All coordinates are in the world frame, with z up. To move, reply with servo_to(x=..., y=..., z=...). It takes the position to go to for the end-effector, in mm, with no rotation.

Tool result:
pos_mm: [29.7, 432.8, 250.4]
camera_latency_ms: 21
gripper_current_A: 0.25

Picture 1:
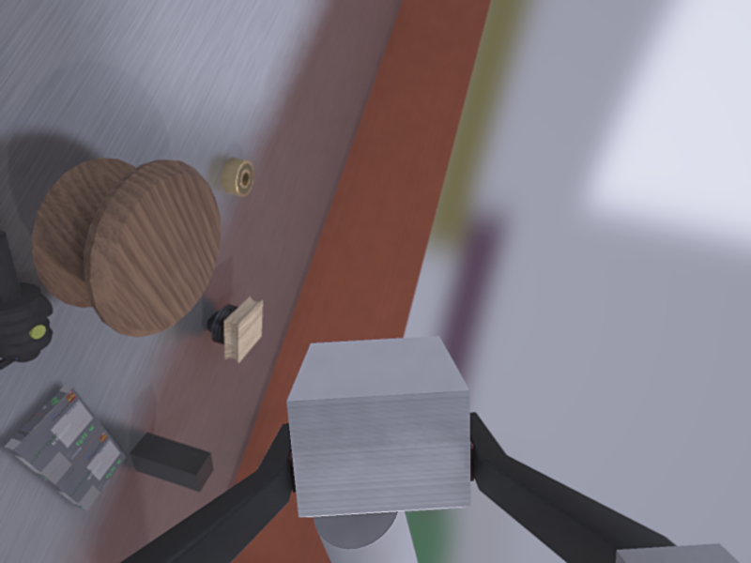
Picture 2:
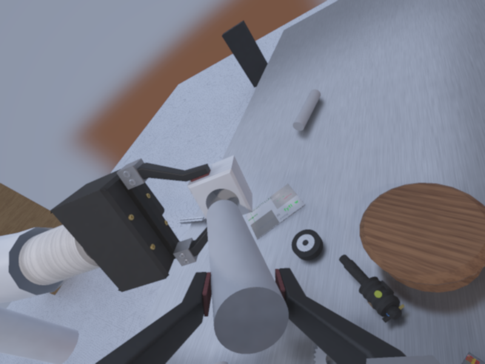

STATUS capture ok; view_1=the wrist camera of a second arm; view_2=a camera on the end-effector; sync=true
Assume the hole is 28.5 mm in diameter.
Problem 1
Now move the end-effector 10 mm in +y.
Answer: servo_to(x=29.7, y=442.8, z=250.4)

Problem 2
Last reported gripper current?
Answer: 0.25 A
